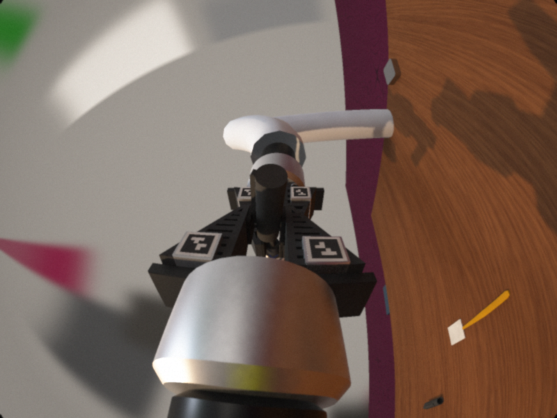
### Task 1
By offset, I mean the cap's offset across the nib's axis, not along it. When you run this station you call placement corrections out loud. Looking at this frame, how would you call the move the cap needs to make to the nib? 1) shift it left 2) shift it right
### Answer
2
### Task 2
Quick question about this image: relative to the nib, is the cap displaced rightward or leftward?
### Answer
It's displaced leftward.
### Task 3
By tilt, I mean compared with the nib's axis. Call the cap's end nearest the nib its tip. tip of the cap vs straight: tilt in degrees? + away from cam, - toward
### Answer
-4°
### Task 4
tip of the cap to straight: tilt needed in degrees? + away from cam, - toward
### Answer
+4°
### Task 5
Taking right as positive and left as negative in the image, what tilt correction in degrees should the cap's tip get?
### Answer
7°
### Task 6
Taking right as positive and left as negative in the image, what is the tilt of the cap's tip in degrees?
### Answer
-7°
